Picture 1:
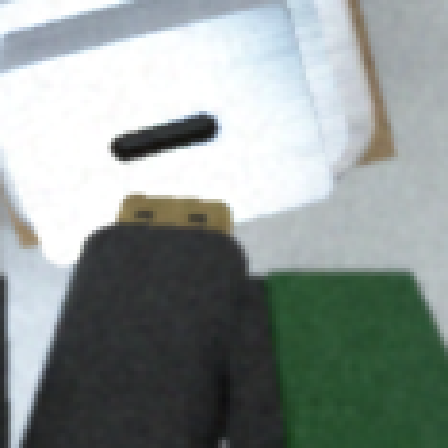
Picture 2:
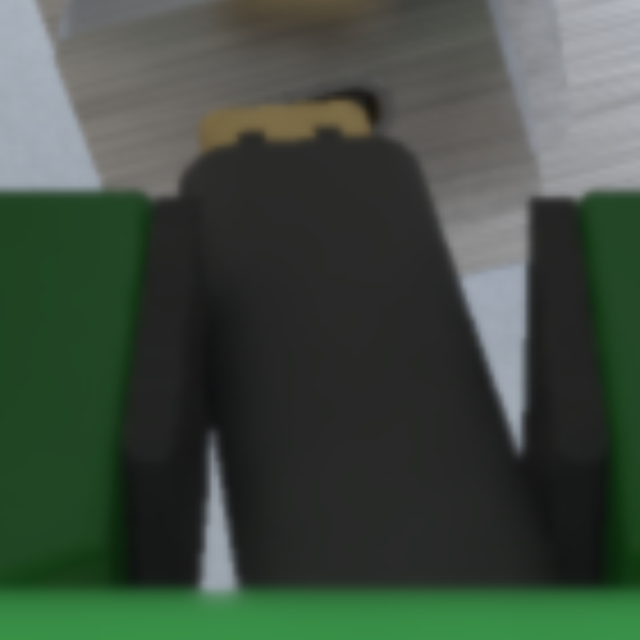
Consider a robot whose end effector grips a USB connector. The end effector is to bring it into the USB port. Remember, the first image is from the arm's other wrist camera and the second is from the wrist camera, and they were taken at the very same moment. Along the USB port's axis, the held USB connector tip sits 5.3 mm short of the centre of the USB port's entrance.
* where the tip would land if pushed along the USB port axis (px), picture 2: (285, 74)
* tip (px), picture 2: (282, 125)
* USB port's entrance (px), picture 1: (163, 137)
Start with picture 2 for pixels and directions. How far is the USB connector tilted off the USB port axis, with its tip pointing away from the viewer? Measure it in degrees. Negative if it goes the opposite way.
+3
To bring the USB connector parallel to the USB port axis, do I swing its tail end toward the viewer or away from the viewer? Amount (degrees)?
away, 3 degrees
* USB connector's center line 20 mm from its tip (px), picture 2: (336, 342)
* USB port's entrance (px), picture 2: (301, 124)
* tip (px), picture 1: (176, 208)
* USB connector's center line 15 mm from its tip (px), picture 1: (149, 328)
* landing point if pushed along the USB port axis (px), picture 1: (174, 173)
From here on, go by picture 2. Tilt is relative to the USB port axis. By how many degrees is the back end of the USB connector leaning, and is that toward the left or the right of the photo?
8°, toward the right.
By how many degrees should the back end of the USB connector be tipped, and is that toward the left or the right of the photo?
8°, toward the left.
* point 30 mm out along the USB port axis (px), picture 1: (175, 370)
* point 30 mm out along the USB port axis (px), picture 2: (285, 485)
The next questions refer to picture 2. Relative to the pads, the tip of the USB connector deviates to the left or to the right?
left
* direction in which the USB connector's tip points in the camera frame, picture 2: [-0.14, -0.39, 0.91]
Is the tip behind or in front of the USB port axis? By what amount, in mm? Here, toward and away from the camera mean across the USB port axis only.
in front, 3 mm
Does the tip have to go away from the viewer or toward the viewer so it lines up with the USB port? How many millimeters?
away, 3 mm
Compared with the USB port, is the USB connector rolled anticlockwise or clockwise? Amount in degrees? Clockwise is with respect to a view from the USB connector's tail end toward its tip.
clockwise, 16 degrees
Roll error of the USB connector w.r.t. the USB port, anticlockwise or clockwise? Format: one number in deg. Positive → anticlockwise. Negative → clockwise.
-16
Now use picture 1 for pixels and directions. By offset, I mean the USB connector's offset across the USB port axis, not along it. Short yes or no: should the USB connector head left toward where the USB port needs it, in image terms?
Yes
